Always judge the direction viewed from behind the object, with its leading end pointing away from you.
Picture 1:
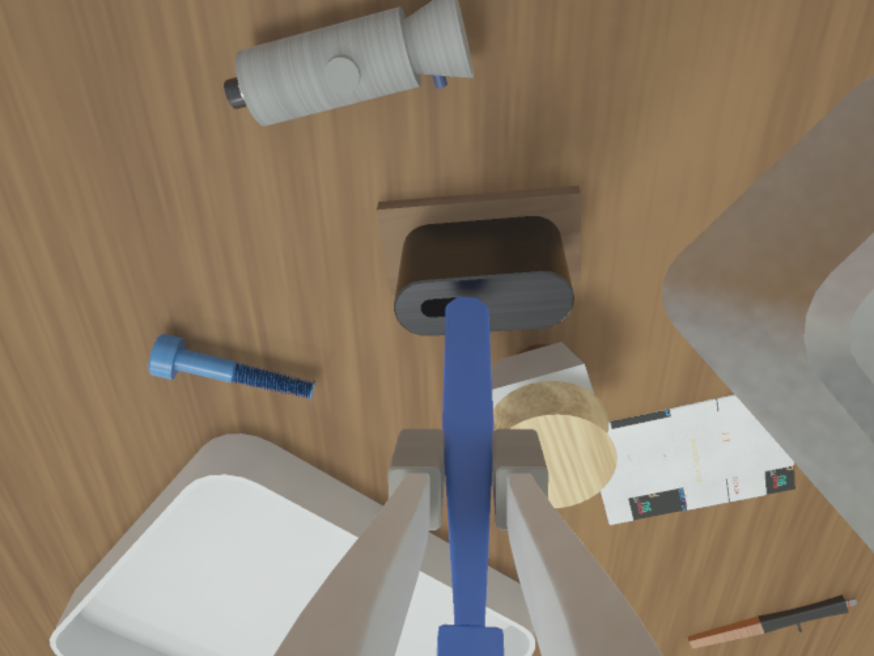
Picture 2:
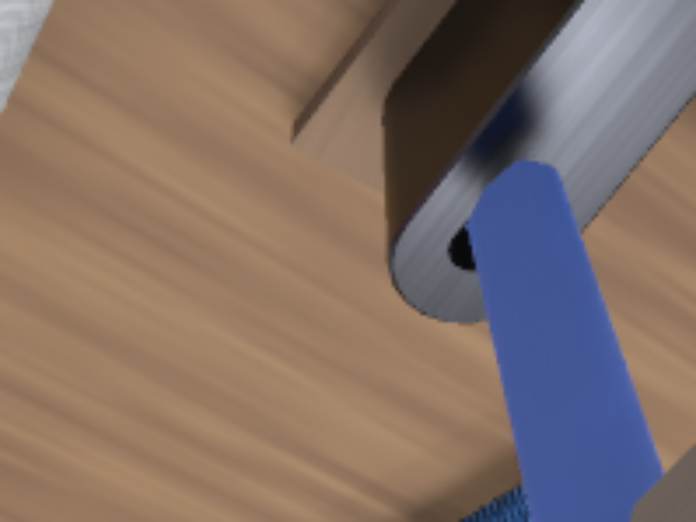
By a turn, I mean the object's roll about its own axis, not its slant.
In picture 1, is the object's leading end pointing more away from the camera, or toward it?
away
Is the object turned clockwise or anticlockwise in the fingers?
clockwise
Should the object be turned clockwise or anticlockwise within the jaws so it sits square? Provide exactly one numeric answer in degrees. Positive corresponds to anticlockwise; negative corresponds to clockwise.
6
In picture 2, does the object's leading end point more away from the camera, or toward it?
away
